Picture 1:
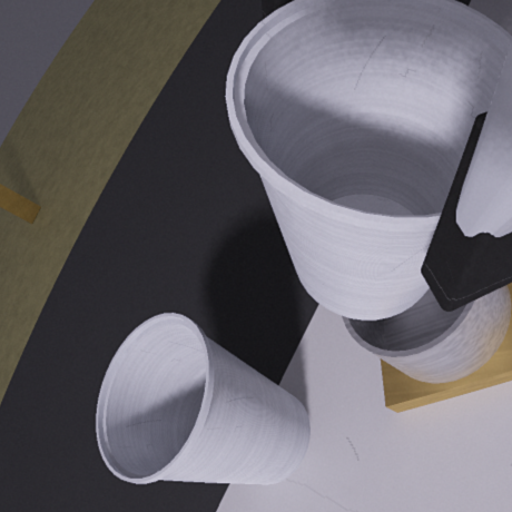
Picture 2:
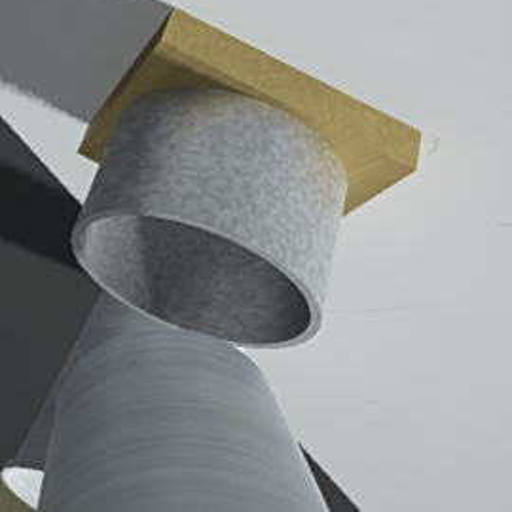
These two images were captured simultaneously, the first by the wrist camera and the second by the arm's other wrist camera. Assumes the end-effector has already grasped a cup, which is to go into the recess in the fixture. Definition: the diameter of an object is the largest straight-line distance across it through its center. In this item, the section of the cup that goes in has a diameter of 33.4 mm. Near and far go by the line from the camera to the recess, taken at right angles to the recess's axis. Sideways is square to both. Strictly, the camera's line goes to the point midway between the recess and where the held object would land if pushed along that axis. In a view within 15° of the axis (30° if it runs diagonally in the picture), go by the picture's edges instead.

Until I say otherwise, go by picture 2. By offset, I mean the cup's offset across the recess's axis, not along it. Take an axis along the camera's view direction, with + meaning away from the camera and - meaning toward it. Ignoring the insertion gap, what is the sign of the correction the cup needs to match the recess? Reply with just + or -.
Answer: -

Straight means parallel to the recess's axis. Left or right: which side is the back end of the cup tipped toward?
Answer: Right

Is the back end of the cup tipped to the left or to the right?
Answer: right

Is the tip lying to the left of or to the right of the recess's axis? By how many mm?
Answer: 2.3 mm right

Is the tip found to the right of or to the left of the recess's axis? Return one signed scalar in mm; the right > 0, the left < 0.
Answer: +2.3

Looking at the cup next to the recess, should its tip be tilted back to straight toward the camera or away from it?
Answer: Its tip should be tilted back toward the camera.

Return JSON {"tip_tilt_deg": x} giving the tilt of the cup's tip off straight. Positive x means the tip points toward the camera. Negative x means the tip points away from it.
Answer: {"tip_tilt_deg": -31}
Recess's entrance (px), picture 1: [406, 281]
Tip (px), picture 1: [365, 253]
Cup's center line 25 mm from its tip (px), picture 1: [375, 194]
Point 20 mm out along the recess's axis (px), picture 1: [368, 246]
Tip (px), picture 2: [166, 419]
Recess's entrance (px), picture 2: [189, 282]
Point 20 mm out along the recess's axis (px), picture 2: [155, 400]
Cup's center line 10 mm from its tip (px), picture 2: [172, 474]
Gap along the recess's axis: 21.7 mm
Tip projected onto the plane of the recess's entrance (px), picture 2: [202, 290]
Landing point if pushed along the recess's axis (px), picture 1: [407, 289]

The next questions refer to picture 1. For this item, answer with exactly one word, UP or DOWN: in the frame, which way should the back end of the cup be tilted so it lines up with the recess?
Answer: DOWN

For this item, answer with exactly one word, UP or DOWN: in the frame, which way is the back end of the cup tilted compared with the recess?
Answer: UP

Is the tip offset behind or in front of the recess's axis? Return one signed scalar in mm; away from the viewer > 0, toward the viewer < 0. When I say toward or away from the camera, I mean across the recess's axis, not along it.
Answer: -2.0

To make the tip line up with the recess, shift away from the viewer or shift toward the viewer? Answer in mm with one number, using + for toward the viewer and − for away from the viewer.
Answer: -2.0
